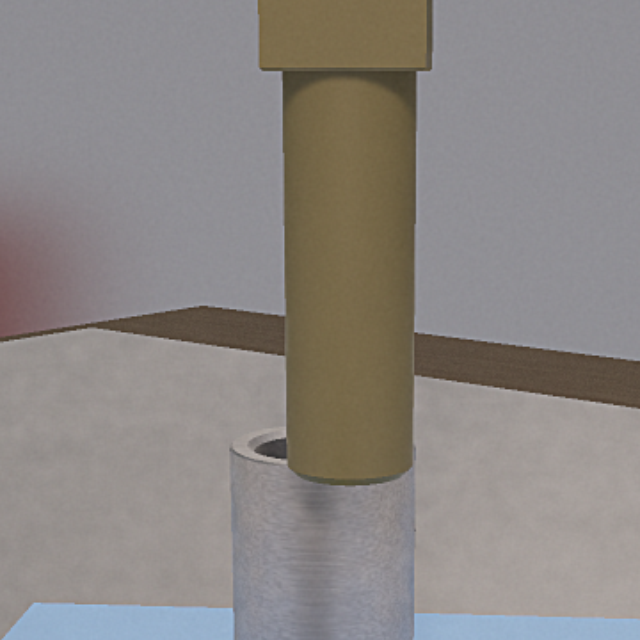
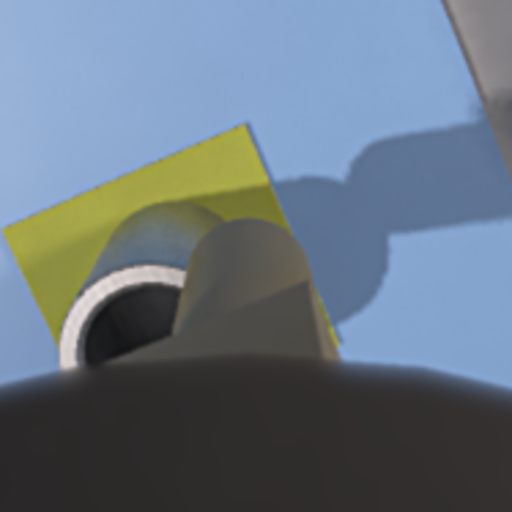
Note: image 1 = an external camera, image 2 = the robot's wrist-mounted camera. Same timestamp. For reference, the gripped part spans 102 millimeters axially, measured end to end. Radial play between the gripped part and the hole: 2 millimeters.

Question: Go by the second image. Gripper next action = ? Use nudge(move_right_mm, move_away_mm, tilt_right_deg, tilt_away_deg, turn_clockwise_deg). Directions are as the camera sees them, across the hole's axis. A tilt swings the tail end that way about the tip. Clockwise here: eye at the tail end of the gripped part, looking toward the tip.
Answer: nudge(-15.0, 17.8, 0, 0, 0)
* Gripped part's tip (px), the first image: (350,472)
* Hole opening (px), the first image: (322,443)
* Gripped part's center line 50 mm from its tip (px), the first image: (349,186)
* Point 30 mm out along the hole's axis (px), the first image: (321,287)
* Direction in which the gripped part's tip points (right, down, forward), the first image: [0.00, 0.96, 0.26]
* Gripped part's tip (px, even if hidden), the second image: (248,277)
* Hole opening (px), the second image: (153,357)
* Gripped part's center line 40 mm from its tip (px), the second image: (248,345)
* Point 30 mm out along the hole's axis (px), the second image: (138,417)
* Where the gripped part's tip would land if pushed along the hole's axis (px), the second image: (248,277)
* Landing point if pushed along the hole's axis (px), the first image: (350,472)
